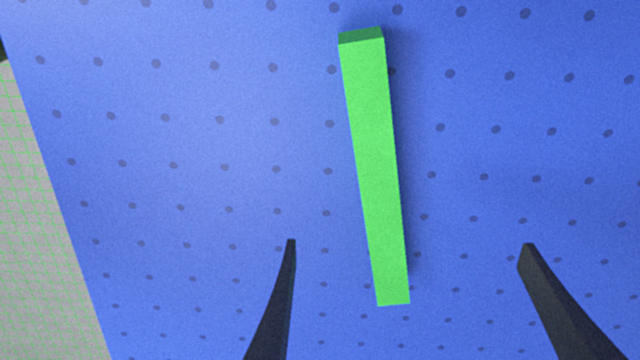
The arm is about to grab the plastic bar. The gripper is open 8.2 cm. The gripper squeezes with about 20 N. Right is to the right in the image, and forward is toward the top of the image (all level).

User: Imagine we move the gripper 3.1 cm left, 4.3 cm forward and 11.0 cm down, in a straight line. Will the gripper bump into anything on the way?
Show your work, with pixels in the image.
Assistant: Path of the gripper's tip: (407, 252) to (329, 51)
Height above the table: 10.1 cm to -0.9 cm
After 11.3 cm, a finger hits the table at (419, 52).
Answer: Yes

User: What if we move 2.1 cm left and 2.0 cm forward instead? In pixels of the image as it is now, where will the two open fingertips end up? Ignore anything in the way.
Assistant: (236, 206) and (472, 209)

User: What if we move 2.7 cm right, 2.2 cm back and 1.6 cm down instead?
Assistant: (365, 267) and (560, 270)
